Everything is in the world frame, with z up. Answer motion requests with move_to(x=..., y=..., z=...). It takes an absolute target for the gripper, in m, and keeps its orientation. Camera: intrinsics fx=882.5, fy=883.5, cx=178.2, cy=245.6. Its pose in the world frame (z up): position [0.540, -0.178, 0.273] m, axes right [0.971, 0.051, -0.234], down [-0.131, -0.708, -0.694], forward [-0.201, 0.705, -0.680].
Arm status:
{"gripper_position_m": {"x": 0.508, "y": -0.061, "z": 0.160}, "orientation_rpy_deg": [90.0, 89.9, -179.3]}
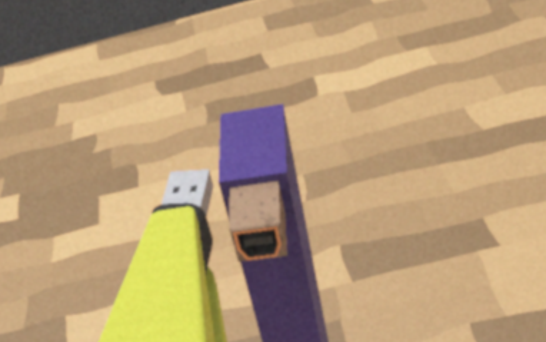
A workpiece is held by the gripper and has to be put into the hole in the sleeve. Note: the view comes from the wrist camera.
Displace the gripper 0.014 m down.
move_to(x=0.508, y=-0.061, z=0.146)
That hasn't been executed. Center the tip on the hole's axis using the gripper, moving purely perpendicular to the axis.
move_to(x=0.517, y=-0.061, z=0.134)
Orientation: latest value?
[90.0, 89.9, -179.3]
